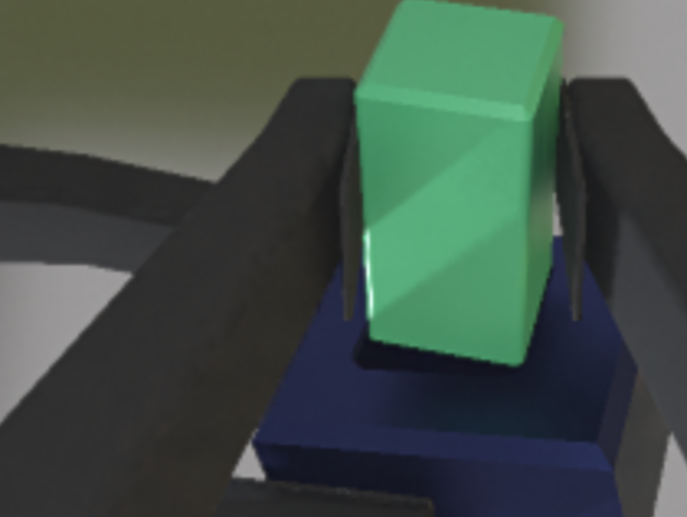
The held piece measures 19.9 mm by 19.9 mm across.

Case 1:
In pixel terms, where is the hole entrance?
(454, 309)

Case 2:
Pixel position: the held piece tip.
(462, 303)

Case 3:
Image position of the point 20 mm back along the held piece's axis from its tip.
(462, 187)

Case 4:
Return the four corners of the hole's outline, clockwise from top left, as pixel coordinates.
(401, 251), (554, 255), (515, 374), (350, 365)

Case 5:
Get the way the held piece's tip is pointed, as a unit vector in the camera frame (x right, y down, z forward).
[0.01, 0.77, 0.64]

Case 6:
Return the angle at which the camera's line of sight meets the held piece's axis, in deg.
45°

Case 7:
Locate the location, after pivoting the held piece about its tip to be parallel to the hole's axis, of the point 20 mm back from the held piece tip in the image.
(430, 184)

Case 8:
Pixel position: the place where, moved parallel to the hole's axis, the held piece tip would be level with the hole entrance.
(469, 327)

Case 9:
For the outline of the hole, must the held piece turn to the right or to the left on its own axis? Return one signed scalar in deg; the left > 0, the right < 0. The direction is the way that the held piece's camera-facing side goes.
+2

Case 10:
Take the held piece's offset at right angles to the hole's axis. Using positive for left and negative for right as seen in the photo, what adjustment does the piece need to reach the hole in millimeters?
+1 mm

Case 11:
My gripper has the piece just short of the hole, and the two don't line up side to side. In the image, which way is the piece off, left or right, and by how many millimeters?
Right, 1 mm

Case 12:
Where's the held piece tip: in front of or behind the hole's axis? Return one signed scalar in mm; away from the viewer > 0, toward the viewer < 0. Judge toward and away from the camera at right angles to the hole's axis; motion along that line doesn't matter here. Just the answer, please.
-4

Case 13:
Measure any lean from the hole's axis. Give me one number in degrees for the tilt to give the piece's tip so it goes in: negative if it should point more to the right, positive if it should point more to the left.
-11°

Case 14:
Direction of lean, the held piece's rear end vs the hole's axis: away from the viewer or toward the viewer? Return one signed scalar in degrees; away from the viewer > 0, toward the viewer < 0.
-5

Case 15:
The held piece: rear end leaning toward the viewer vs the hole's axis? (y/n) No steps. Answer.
yes

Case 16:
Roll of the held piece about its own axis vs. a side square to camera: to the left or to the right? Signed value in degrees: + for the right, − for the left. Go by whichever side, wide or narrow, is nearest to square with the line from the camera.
-14

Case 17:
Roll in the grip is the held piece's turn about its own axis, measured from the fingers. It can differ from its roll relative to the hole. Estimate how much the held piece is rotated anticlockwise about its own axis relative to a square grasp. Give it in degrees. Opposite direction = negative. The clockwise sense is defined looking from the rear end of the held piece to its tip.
-14
